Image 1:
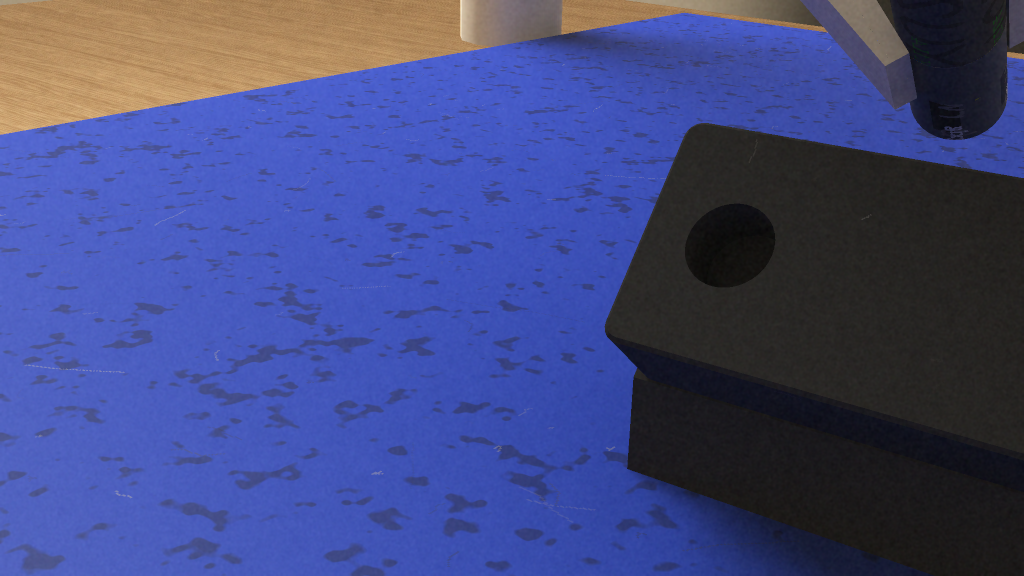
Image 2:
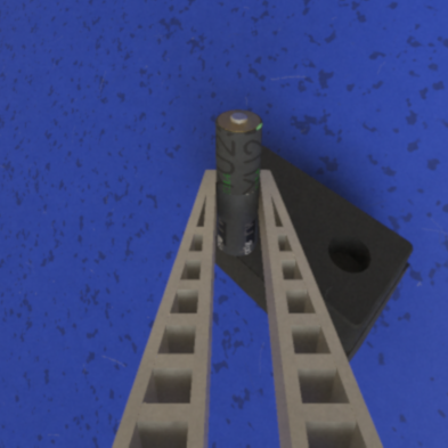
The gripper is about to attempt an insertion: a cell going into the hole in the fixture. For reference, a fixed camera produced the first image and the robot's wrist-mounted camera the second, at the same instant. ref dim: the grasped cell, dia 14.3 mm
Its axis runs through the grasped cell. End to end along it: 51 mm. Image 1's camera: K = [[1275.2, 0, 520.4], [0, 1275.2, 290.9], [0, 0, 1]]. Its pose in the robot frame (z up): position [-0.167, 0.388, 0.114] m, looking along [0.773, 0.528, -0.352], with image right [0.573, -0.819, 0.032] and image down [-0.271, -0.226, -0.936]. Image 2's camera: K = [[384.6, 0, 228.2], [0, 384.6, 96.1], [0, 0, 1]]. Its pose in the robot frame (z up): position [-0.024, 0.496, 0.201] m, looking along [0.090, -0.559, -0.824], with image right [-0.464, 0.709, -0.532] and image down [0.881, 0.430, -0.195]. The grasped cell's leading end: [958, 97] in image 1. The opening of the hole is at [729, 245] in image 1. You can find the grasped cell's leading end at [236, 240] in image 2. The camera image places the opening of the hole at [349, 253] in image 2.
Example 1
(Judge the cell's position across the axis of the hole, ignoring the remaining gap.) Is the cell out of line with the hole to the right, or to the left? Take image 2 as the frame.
left
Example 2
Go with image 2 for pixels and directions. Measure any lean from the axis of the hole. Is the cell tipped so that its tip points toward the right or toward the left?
Its tip points toward the right.
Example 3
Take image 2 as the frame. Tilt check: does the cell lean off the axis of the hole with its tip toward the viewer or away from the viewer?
toward
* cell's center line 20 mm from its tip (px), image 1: [952, 41]
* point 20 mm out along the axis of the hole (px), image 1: [692, 189]
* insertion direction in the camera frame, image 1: [0.42, 0.40, 0.82]
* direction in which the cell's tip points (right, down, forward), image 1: [0.35, 0.26, 0.90]
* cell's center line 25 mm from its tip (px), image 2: [237, 185]
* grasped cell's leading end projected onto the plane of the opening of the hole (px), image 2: [236, 251]
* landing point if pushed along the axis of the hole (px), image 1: [964, 121]
